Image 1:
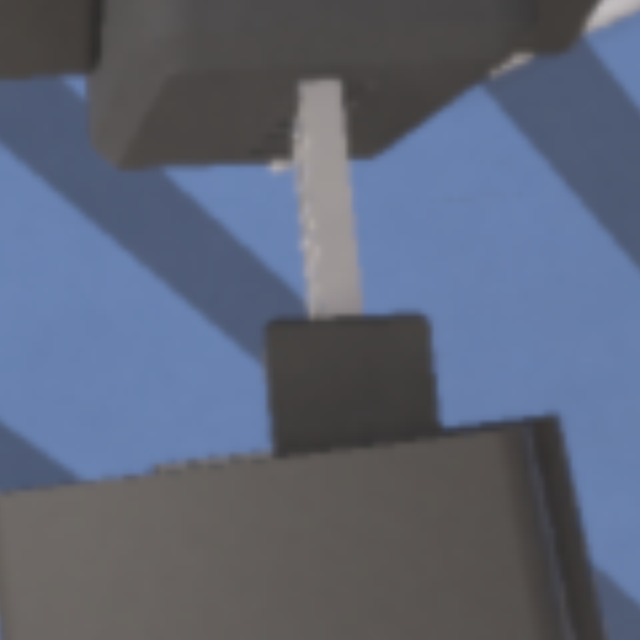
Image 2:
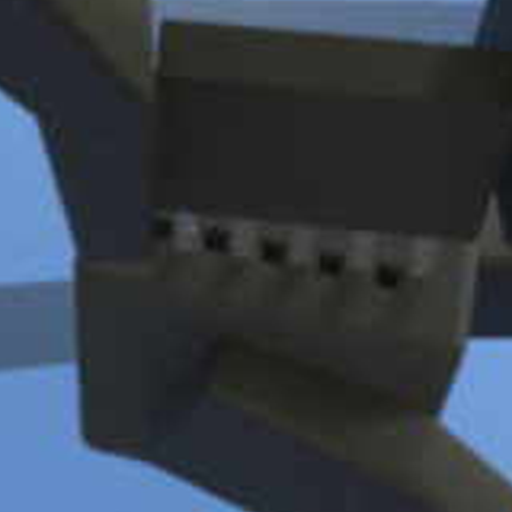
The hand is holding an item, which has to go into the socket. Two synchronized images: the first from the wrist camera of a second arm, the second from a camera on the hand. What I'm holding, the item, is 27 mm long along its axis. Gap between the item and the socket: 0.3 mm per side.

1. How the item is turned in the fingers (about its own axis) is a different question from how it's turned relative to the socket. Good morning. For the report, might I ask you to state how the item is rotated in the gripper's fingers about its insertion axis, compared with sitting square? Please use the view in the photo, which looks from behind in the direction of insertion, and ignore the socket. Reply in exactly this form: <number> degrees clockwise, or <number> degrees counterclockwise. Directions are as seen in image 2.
8.4 degrees clockwise

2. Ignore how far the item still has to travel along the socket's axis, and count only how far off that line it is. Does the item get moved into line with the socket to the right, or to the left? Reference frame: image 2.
left
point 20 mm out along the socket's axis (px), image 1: (353, 599)
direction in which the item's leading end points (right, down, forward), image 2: [0.03, 0.60, 0.80]
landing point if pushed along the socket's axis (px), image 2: (300, 257)
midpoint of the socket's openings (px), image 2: (271, 252)
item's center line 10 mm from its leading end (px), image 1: (337, 355)
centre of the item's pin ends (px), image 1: (314, 117)
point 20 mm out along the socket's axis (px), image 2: (294, 112)

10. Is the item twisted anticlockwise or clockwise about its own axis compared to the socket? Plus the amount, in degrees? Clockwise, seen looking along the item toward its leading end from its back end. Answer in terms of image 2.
anticlockwise, 6.9°

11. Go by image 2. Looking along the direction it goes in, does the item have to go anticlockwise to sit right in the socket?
No
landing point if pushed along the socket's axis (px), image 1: (313, 114)
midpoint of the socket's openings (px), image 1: (307, 122)
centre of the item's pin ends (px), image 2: (300, 256)
